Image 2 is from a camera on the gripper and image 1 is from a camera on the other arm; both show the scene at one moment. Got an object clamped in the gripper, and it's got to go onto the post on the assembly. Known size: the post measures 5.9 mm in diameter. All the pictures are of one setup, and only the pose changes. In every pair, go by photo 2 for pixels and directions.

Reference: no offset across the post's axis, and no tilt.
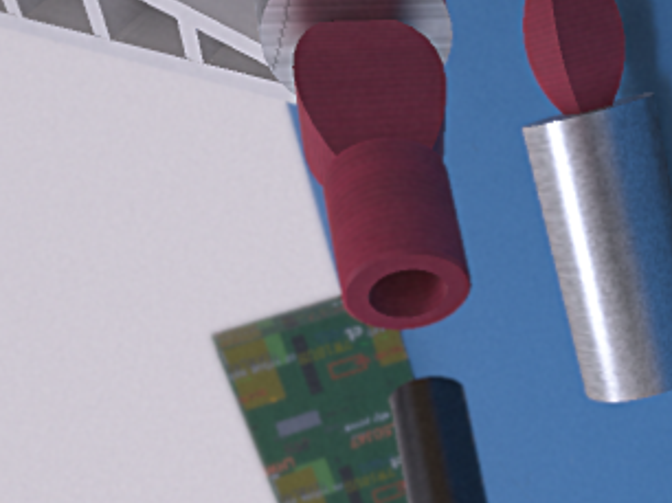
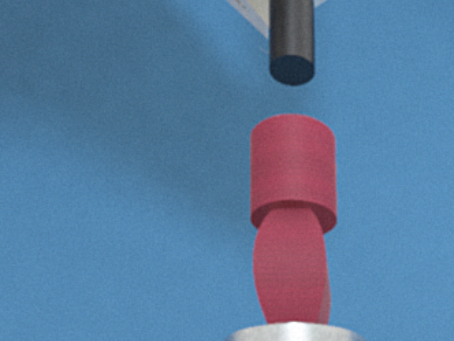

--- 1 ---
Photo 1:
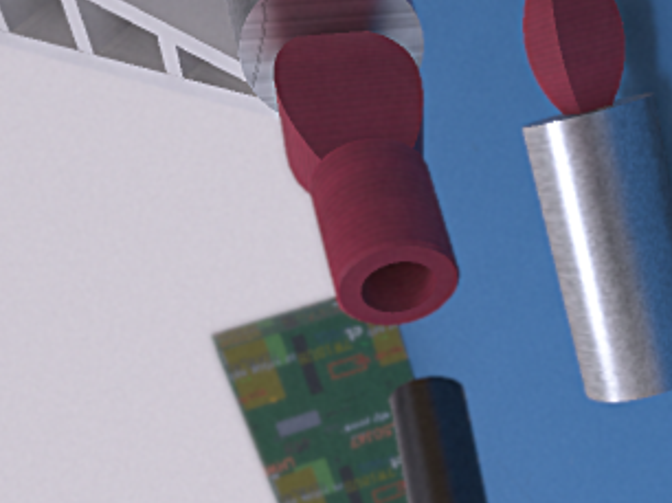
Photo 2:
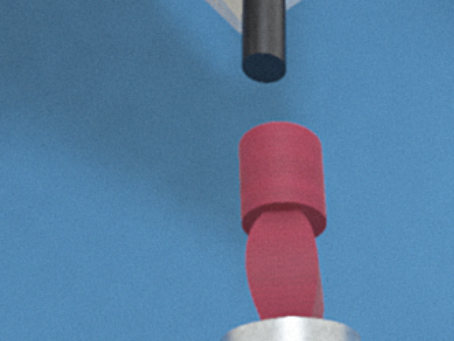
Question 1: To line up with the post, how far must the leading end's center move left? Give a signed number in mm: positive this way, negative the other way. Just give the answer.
+2.0

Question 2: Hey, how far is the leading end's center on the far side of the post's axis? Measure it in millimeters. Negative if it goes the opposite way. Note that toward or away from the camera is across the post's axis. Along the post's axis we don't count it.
-0.6

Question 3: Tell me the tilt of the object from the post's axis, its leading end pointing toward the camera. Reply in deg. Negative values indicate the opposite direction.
-4
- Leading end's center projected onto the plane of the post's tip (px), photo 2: (279, 66)
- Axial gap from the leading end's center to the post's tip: 11.7 mm

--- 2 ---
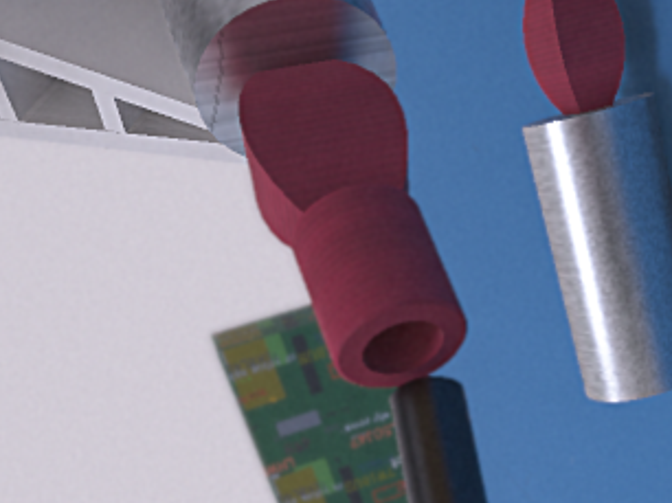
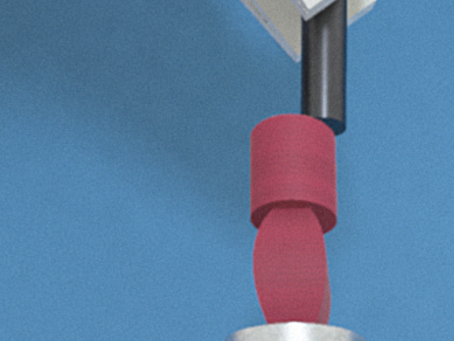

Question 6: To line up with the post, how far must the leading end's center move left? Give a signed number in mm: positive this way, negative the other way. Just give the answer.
-3.8

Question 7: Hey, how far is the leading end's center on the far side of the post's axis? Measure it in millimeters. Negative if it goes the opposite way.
-1.3

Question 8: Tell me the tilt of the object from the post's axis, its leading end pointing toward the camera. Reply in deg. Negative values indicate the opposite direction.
-9
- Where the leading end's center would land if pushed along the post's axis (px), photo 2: (293, 121)
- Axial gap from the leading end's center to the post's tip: 2.2 mm

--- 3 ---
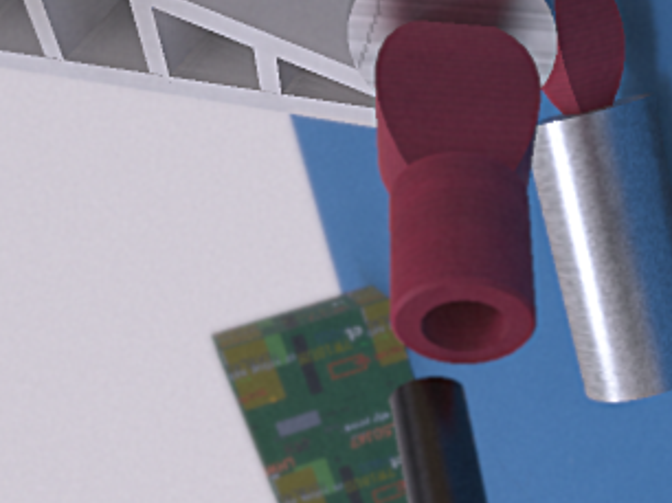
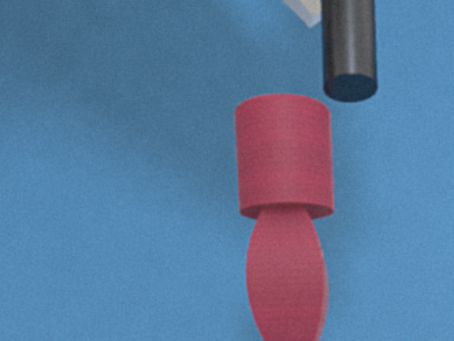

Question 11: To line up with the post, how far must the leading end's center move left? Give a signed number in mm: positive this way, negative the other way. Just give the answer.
-7.5

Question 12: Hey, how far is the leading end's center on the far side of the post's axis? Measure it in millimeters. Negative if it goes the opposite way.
+3.0

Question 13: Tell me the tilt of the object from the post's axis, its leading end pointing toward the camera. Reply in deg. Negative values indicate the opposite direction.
+8
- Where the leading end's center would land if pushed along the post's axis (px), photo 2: (282, 103)
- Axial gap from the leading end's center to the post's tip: 0.9 mm
